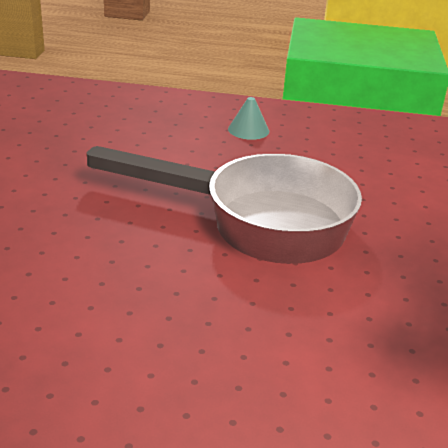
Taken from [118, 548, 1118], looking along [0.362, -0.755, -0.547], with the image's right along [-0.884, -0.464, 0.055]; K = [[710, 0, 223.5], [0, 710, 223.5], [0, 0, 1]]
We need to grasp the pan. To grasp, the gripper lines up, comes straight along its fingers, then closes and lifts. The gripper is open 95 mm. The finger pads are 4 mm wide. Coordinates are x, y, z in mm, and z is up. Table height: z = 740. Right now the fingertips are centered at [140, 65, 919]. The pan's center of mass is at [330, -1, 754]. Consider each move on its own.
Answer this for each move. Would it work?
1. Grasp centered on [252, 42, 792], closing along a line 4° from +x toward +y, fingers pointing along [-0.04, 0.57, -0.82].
No
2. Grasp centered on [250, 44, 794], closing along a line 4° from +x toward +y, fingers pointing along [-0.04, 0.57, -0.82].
No
